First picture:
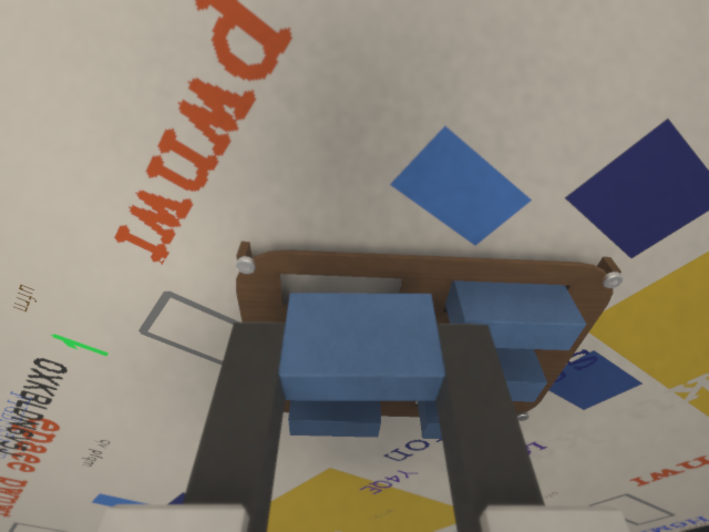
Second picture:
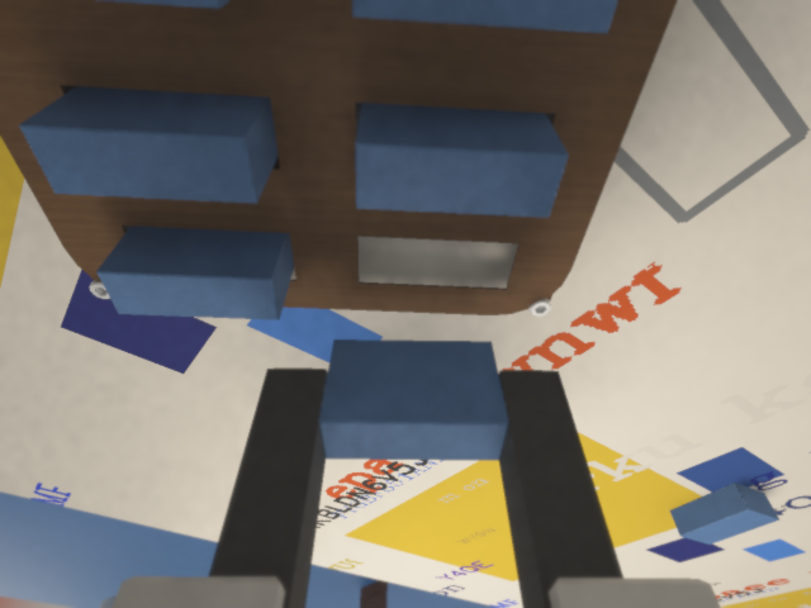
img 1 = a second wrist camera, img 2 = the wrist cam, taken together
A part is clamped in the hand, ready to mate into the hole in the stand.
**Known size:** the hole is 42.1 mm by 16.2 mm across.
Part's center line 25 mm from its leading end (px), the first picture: (361,386)
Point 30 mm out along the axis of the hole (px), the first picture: (338,366)
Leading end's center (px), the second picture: (412,358)
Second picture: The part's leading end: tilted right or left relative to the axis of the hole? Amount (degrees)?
0°
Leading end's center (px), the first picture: (360,307)
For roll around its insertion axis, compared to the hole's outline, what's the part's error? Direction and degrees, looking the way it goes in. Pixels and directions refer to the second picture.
Counterclockwise 2°
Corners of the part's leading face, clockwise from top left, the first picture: (290,292), (430,293), (424,321), (294,320)
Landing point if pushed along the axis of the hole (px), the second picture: (411,305)
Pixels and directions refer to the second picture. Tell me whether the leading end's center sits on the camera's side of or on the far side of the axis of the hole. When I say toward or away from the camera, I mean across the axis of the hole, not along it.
Far side
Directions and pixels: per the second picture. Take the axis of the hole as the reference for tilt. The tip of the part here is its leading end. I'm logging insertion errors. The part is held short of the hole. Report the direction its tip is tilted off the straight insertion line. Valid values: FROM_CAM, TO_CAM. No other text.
FROM_CAM
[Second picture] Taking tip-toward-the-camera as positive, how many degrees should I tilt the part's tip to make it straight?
5 degrees
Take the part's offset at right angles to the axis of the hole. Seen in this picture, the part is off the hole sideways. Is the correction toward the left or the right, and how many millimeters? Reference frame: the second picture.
Toward the right, 7 mm
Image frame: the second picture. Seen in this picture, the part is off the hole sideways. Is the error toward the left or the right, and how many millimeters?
Toward the left, 7 mm
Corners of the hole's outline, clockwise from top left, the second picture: (357,238), (520,245), (507,291), (358,285)
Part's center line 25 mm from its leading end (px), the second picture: (413,440)
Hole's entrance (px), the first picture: (340,294)
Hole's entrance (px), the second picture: (436,266)
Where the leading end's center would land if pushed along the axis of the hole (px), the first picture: (359,263)
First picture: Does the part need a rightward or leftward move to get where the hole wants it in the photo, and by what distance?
Leftward, 6 mm
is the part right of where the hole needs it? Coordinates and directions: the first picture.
yes
